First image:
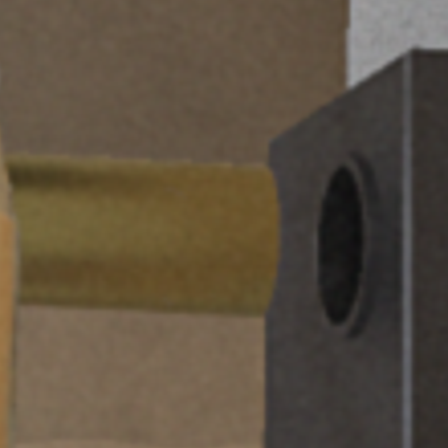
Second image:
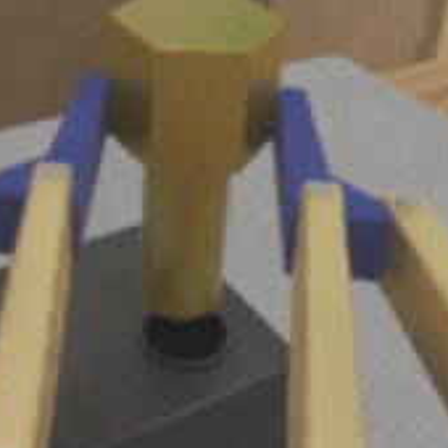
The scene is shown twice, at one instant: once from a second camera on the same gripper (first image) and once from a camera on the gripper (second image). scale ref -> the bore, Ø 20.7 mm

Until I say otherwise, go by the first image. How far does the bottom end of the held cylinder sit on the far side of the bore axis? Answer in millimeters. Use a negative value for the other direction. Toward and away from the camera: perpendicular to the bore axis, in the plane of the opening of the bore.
4.4
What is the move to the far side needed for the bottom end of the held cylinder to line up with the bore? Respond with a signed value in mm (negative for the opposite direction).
-4.4
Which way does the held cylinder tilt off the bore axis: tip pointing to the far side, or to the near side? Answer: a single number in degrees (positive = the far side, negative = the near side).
0.0
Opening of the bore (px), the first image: [339, 245]
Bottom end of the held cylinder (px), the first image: [260, 242]
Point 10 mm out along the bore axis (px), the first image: [261, 241]
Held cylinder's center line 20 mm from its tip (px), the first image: [107, 234]
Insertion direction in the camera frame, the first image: [1.00, 0.05, -0.02]
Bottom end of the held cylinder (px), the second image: [179, 290]
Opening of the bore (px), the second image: [185, 330]
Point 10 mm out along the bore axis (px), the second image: [187, 298]
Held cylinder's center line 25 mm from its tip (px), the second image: [185, 205]
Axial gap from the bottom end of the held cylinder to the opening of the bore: 9.1 mm
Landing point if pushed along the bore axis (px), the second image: [177, 319]
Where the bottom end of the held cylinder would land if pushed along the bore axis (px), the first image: [329, 245]
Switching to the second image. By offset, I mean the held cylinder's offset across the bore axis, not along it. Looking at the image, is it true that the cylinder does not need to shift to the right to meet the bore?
No
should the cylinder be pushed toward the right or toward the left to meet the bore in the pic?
toward the right
